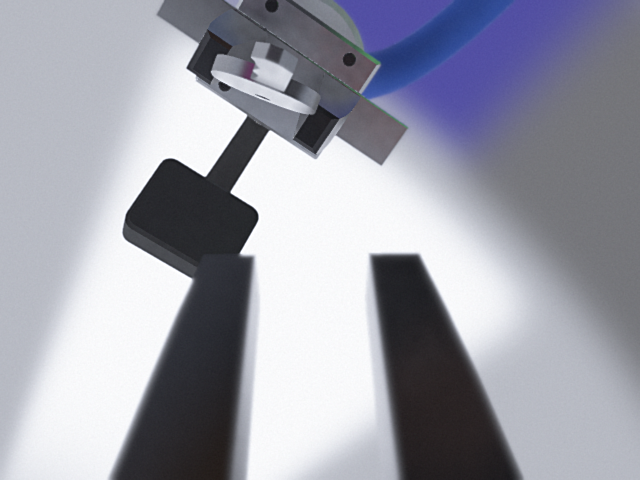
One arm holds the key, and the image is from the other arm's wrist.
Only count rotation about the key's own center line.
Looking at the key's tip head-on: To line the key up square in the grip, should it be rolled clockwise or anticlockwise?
Clockwise
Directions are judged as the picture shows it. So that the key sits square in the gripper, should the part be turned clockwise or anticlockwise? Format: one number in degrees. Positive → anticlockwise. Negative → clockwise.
-12
